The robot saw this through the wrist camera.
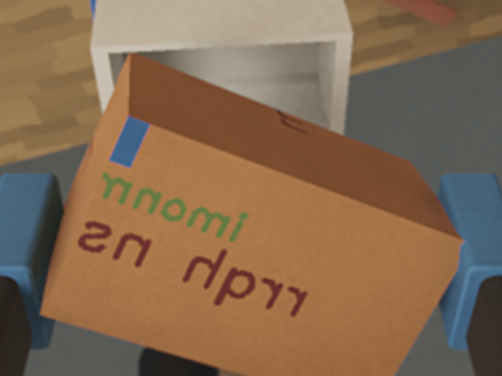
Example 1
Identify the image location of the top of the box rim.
[225, 93]
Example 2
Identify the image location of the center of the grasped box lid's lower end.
[237, 187]
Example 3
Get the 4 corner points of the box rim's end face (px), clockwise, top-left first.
[90, 46], [352, 33], [343, 135], [109, 148]
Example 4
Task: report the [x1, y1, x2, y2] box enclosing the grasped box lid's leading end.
[59, 50, 409, 303]
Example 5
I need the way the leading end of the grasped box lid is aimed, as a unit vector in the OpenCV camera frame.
[-0.13, -0.34, 0.93]
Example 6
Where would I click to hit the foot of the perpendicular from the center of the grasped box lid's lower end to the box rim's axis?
[230, 176]
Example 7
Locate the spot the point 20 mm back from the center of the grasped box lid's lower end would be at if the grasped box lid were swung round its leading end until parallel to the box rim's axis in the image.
[245, 276]
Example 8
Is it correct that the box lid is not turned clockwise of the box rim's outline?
No
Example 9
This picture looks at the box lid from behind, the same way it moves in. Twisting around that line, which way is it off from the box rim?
Clockwise.
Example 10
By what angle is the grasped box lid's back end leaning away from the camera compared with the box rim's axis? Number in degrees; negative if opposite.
-21
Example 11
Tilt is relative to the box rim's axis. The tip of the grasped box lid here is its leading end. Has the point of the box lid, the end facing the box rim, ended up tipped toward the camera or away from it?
Away from it
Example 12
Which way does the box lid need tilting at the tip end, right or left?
Right
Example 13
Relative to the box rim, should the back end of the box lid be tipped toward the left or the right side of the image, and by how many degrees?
Toward the left side, 5 degrees
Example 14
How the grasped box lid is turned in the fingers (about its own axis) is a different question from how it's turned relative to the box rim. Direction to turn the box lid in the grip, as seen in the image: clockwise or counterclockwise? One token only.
counterclockwise
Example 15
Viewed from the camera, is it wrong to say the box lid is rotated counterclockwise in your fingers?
Yes
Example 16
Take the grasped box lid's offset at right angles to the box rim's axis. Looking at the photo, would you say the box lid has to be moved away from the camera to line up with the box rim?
No
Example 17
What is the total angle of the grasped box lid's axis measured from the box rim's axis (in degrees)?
22
